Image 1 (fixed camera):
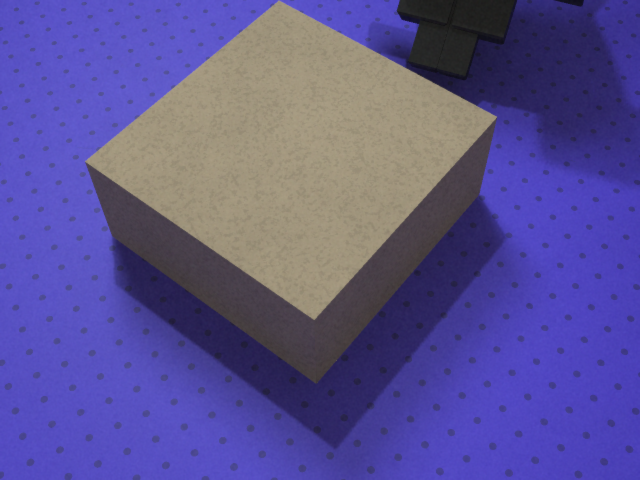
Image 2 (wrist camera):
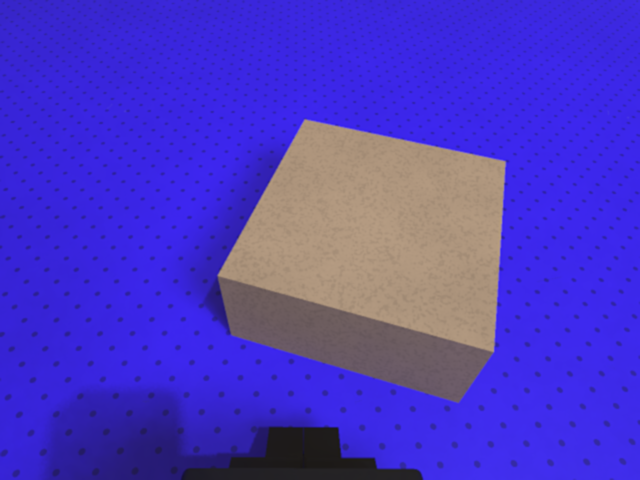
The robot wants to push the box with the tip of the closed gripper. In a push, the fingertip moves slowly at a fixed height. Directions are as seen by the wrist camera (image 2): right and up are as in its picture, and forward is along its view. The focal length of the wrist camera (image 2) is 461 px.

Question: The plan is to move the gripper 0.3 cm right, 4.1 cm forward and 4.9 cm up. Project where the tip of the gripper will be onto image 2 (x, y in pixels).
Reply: [312, 295]

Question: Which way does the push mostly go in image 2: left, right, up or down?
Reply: up

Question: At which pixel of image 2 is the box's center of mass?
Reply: [373, 245]

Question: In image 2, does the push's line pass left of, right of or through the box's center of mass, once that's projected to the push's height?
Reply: Left of it

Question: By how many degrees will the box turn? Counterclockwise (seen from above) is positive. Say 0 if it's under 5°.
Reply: -9

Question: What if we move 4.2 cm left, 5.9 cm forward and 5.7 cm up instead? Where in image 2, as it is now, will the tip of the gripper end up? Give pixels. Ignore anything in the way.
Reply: [226, 275]

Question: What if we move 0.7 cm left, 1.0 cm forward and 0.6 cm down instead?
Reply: [288, 440]
